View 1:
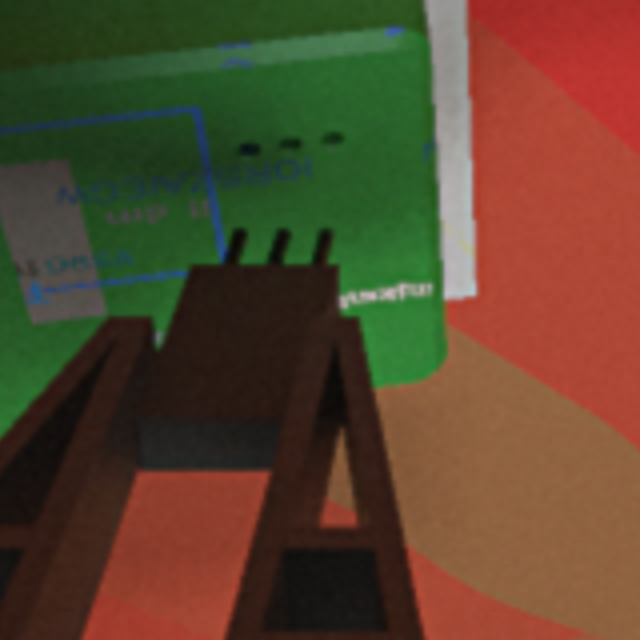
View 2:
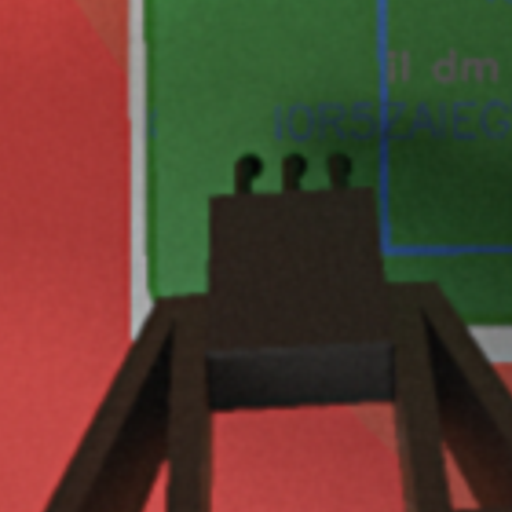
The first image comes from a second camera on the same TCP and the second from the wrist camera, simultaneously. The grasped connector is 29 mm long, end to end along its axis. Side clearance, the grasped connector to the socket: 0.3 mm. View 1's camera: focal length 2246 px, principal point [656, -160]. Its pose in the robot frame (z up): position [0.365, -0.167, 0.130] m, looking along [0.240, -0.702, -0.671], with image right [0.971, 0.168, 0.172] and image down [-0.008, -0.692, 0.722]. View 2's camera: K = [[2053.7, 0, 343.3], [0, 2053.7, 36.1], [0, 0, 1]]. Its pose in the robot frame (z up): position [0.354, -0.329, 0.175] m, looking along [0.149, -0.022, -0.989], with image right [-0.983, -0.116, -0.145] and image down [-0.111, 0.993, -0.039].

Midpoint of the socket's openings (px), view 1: [290, 146]
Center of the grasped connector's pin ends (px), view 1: [283, 235]
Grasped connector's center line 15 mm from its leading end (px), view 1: [252, 337]
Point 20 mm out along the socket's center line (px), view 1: [306, 355]
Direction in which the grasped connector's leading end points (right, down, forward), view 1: [0.00, -0.35, 0.94]
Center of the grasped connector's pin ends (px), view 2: [290, 164]
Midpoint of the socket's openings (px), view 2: [294, 165]
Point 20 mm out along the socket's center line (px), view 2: [245, 172]
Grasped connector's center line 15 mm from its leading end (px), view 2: [295, 267]
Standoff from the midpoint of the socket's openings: 8.5 mm
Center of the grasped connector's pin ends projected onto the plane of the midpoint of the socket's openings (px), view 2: [308, 161]
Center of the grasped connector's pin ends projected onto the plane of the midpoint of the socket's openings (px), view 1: [277, 149]
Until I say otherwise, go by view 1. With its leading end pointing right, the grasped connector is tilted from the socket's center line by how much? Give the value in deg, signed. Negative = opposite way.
11
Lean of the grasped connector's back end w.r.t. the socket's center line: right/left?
Left
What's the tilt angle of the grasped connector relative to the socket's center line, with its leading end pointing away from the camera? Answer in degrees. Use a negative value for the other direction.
26
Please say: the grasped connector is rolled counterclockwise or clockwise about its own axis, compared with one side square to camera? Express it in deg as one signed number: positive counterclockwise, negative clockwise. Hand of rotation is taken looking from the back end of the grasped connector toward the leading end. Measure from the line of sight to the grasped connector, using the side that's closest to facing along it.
18
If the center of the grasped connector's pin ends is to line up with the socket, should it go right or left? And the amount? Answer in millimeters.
Right, 1.1 mm
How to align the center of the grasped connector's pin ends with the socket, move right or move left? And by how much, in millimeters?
Right, 1.1 mm
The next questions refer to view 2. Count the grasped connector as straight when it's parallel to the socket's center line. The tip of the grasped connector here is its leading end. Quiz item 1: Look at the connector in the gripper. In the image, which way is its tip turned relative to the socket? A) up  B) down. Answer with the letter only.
A
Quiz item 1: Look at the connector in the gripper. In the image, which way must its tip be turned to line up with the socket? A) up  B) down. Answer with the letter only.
B
